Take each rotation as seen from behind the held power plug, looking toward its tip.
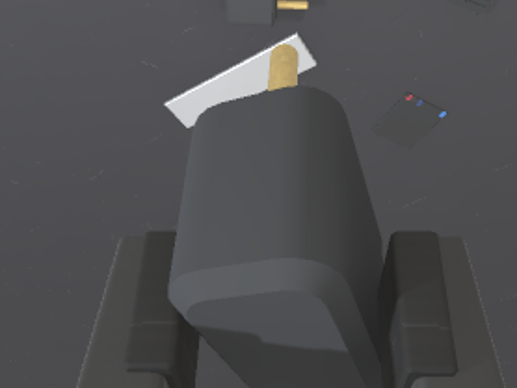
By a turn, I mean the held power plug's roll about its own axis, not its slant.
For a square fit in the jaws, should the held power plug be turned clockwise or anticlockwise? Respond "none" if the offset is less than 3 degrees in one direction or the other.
clockwise
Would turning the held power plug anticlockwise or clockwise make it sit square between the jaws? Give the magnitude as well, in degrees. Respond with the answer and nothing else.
clockwise, 17 degrees
